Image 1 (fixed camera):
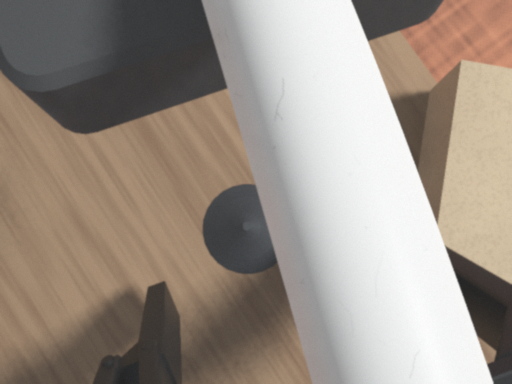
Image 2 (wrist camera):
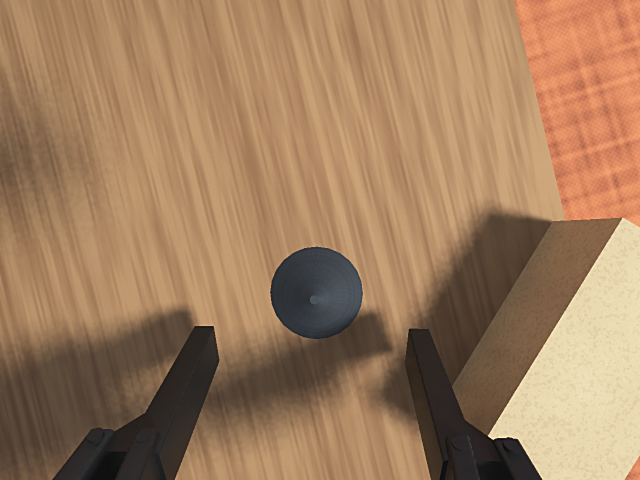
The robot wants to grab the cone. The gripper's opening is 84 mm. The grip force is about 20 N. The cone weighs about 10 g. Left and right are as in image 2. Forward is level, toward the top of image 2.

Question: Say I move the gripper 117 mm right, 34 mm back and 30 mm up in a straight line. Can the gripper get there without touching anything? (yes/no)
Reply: no
